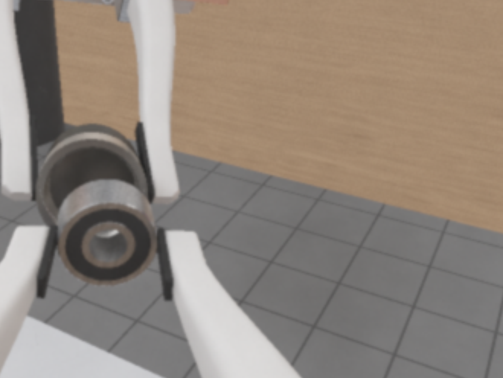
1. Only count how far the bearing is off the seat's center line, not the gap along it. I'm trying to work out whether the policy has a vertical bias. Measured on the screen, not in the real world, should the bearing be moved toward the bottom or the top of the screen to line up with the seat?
Top

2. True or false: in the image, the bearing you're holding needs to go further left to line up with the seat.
True

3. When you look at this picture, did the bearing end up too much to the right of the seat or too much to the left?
right

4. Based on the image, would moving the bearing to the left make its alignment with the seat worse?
No

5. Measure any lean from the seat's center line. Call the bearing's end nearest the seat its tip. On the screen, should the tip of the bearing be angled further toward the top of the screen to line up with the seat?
No

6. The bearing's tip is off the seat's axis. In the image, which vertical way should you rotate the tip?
Down

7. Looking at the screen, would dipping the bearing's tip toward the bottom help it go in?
Yes
